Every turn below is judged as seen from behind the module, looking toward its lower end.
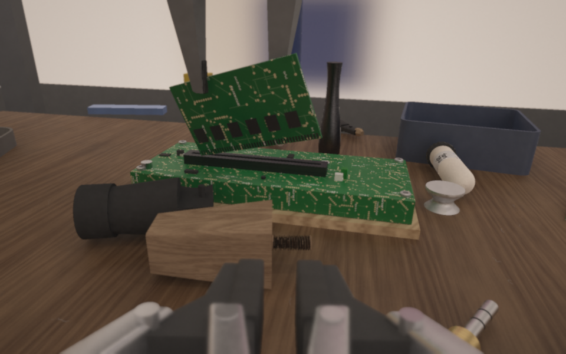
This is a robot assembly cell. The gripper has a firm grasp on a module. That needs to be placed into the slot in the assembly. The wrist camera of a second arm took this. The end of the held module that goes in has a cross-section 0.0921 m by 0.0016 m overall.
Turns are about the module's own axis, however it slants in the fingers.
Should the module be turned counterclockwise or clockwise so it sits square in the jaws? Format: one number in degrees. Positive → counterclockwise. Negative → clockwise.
+8.9
